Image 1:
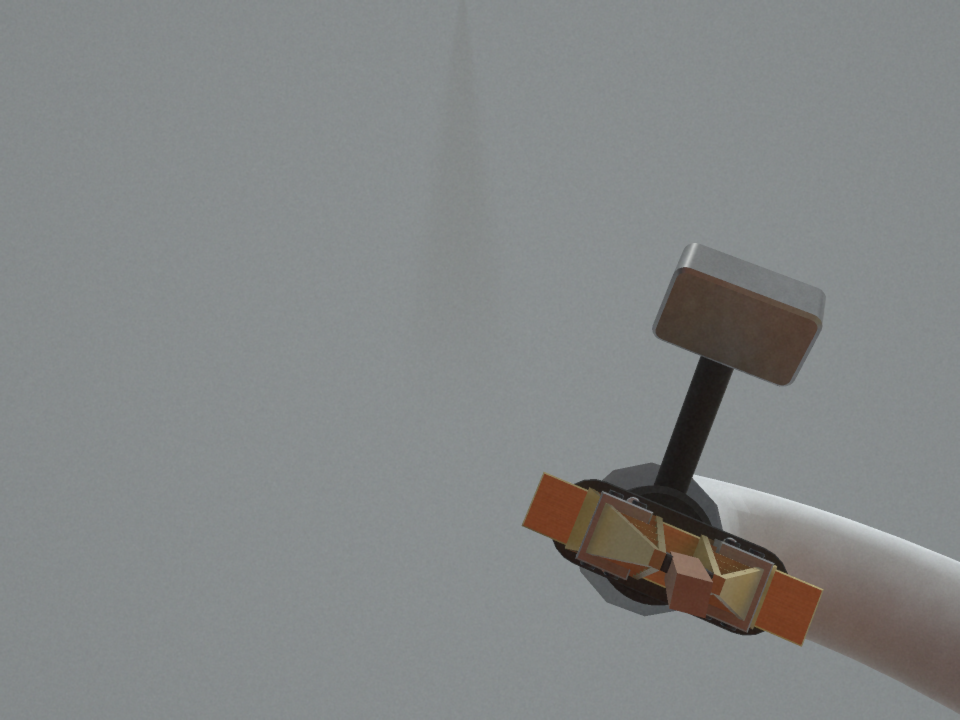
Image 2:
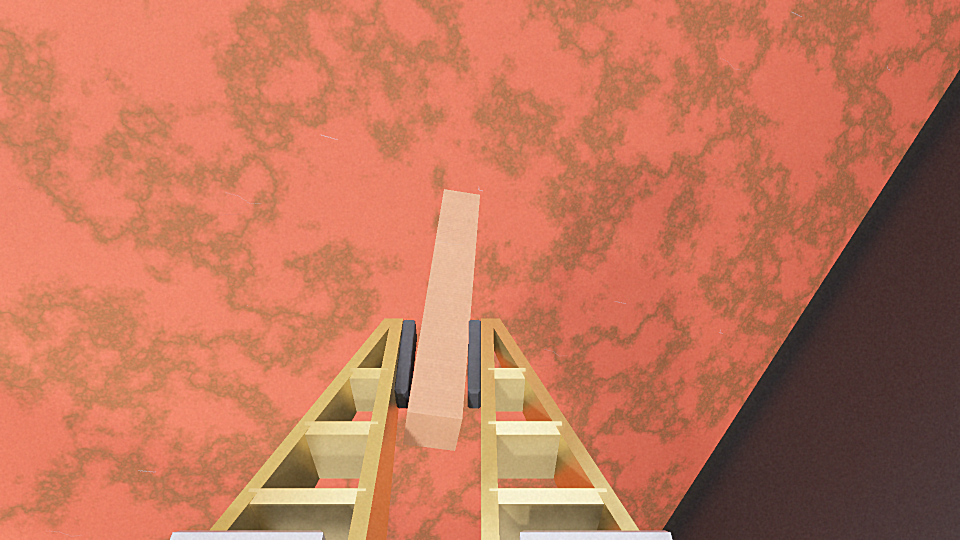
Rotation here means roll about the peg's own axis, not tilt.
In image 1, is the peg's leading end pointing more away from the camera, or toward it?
Toward

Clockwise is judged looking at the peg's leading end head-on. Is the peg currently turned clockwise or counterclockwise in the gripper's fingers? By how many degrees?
9° counterclockwise
